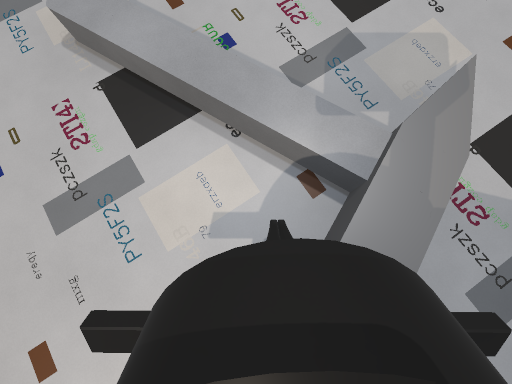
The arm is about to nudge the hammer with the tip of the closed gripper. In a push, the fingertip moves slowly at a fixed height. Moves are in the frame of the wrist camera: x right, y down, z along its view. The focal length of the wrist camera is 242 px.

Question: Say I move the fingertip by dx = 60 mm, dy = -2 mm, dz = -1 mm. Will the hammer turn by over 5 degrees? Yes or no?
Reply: Yes
